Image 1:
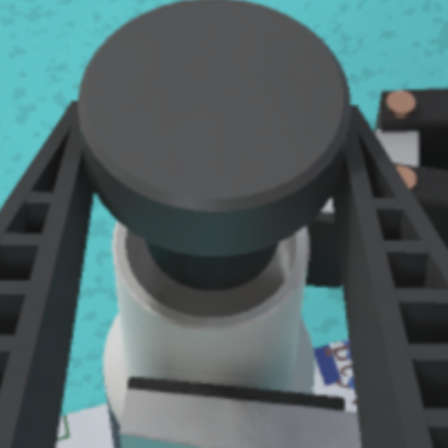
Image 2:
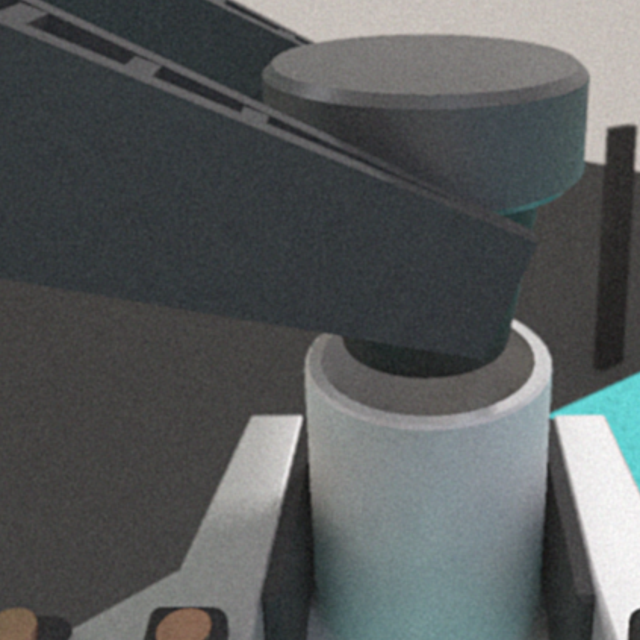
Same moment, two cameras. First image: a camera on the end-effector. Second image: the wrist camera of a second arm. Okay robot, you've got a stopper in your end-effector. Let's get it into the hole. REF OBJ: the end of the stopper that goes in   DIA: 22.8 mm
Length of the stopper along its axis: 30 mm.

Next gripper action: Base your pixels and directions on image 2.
It's lined up and straight, so slide it straight in.
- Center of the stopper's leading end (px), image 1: [212, 232]
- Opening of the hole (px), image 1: [210, 240]
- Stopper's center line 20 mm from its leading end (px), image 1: [213, 144]
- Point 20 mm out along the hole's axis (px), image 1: [211, 155]
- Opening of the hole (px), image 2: [428, 355]
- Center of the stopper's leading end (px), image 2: [425, 334]
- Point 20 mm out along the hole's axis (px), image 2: [428, 183]
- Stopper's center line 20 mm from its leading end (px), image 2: [425, 159]
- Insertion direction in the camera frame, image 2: [0.00, 0.95, 0.32]
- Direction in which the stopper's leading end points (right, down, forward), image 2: [0.00, 0.95, 0.32]
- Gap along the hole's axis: 2.7 mm
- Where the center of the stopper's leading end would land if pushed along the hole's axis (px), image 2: [425, 356]
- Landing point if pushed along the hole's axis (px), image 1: [212, 242]
